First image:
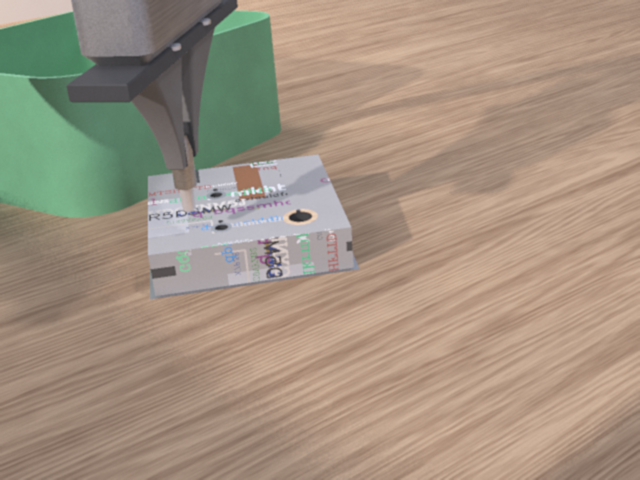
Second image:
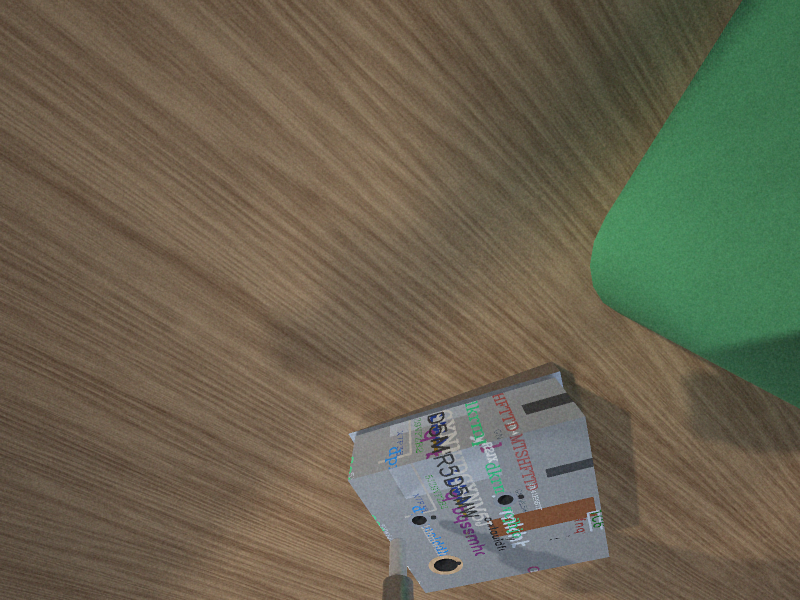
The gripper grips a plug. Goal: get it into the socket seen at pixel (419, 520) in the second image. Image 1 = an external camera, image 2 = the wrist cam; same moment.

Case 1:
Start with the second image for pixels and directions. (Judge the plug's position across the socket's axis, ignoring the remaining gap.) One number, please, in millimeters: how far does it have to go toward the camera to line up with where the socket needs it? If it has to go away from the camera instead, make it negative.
-10.0 mm
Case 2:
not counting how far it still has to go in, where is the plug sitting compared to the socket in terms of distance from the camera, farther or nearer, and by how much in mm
nearer, 10.0 mm
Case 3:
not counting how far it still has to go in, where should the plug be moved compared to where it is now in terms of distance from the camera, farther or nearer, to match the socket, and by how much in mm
farther, 10.0 mm
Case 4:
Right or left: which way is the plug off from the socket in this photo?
It's off to the left.
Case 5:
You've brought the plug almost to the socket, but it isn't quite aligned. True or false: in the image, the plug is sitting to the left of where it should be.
True
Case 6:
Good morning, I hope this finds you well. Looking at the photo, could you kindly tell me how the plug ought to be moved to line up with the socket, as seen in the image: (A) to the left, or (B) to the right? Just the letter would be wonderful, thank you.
B
